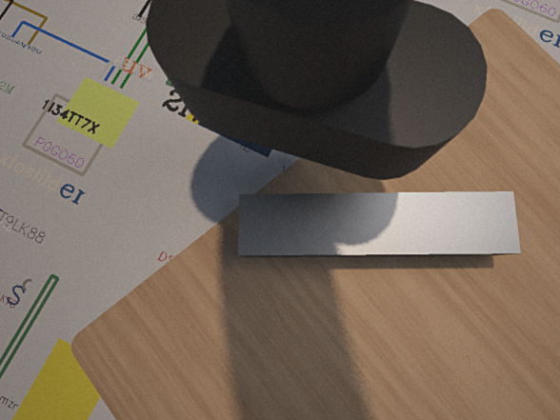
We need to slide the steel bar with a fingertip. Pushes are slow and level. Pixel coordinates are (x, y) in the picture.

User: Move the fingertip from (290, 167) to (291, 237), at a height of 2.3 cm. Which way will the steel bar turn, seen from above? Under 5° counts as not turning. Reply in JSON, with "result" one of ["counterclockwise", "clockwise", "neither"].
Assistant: {"result": "counterclockwise"}
